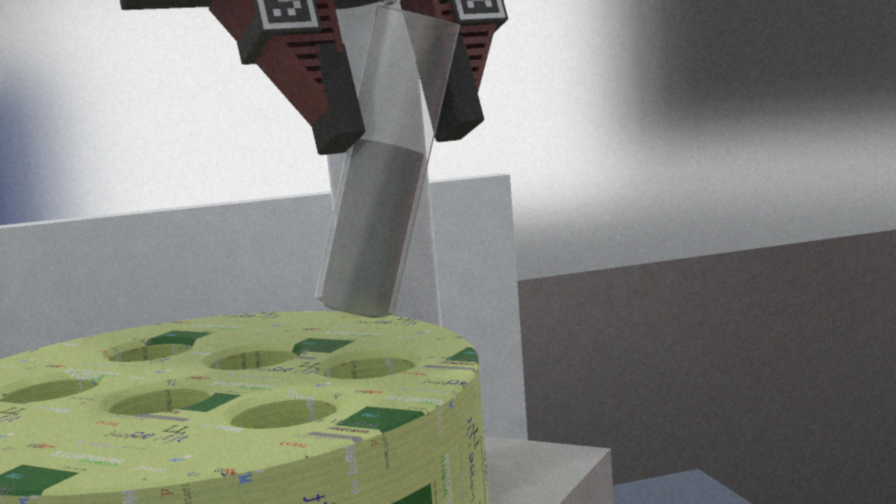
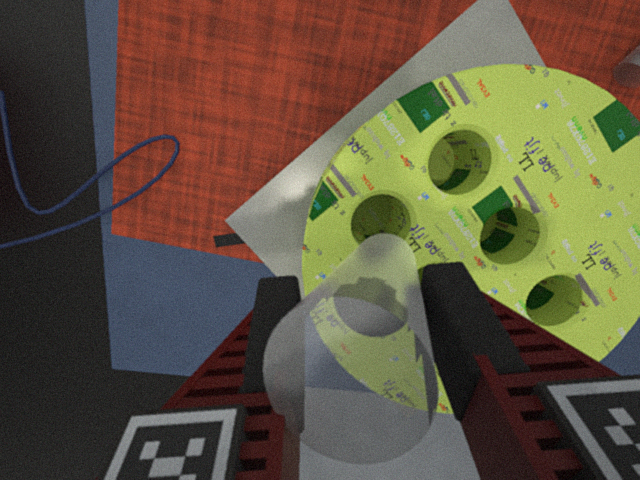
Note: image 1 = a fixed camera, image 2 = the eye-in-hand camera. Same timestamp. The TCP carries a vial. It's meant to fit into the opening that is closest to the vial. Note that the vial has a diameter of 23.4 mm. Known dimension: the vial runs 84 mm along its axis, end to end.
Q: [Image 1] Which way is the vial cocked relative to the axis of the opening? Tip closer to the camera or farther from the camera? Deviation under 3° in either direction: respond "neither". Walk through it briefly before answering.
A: If it were straight, the vial would be seen about 78° from end-on
It's seen about 76° from end-on
Its back end leans 78 - 76 = 2° closer to the camera, so its tip points farther from the camera
=> neither
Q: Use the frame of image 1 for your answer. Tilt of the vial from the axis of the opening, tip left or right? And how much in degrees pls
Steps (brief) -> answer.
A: Tip at (354, 306)
50 mm back along its center line: (391, 136)
If it were straight, that would be at (338, 132)
The difference has a component of 52.7 px right
At about 3.58 px/mm, that's 52.7 / 3.58 = 14.7 mm
Its back end leans asin(14.7 / 50) = 17° that way, so its tip points left
=> Left, 17°
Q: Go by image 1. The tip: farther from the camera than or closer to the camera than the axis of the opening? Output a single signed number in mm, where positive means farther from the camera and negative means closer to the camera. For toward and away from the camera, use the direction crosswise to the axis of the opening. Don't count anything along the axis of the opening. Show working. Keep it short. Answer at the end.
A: Image 1: tip at (354, 306), opening at (368, 363)
Image 2: tip at (384, 262), opening at (381, 225)
Let g be the gap along the axis, d the offset away from image 1's camera, and s the offset to the right in image 1
s ≈ -2.5 mm
In image 1 it looks 16.7 mm out along the axis: 0.97 g + 0.26 d = 16.7
In image 2 it looks -9.1 mm across the axis (right is positive): -0.88 d - 0.47 s = -9.1
Solving: g = 14.1 mm, d = 11.7 mm
=> 11.7
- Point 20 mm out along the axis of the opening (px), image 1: (362, 293)
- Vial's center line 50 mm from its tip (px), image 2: (371, 302)
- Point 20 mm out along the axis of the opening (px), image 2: (392, 236)
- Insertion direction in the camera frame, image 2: [0.00, -0.26, 0.96]
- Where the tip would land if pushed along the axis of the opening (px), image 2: (377, 252)
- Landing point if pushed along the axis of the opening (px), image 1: (358, 353)
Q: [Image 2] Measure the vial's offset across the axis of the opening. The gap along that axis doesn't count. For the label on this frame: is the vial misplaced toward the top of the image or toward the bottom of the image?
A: Bottom
